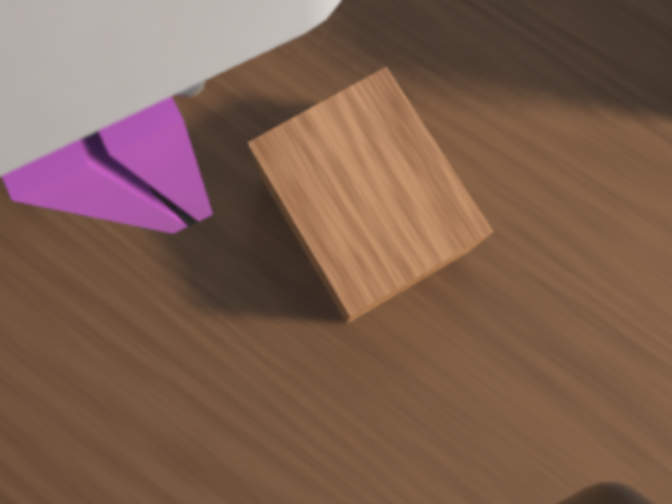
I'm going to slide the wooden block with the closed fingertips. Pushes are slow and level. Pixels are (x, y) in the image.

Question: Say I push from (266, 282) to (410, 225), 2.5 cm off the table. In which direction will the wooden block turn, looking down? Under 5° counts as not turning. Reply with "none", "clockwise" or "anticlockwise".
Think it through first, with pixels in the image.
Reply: In the image, it goes mostly right.
The center of mass is at (365, 201). Projected to the push's height, it's at (366, 197).
The push's line passes below the center of mass.
Pushing right, below the center of mass, turns it counterclockwise.
Answer: anticlockwise
